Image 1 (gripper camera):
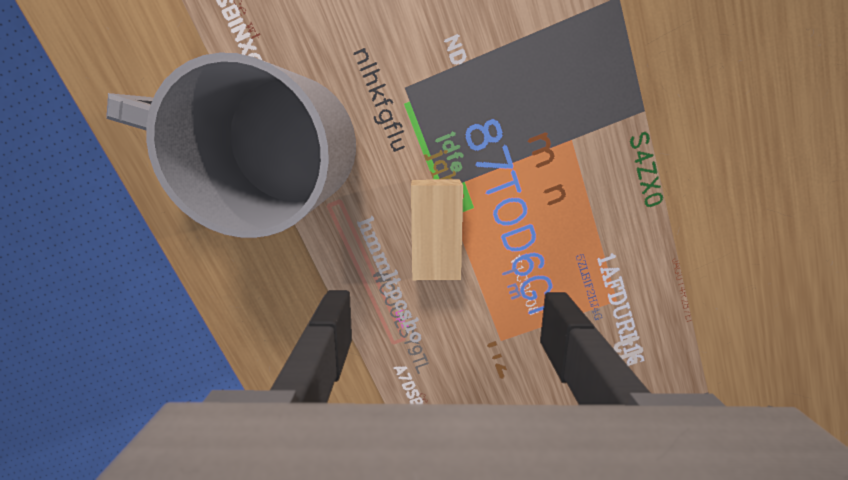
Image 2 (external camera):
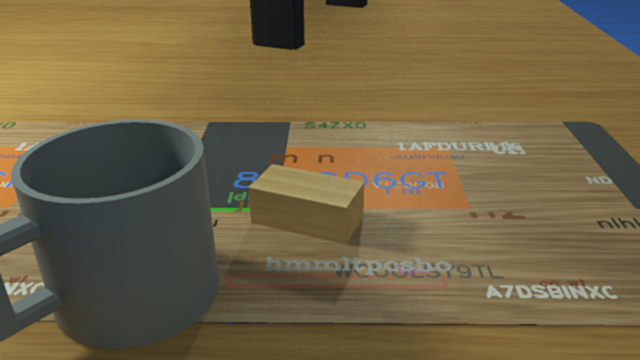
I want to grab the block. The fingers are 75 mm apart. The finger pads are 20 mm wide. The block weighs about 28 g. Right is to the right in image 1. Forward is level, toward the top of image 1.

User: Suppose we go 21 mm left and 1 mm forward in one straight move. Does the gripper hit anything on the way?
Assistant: No.
